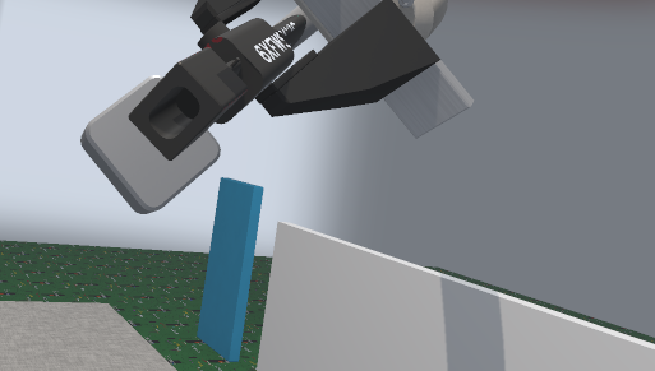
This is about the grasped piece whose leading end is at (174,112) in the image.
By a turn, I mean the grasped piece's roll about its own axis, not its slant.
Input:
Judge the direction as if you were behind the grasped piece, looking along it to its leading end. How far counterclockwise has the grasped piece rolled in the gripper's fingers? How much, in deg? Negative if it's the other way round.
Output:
-5
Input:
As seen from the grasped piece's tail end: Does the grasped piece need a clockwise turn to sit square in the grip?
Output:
No
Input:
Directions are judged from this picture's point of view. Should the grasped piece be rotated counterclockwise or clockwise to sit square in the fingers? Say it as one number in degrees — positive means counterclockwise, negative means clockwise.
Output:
-5
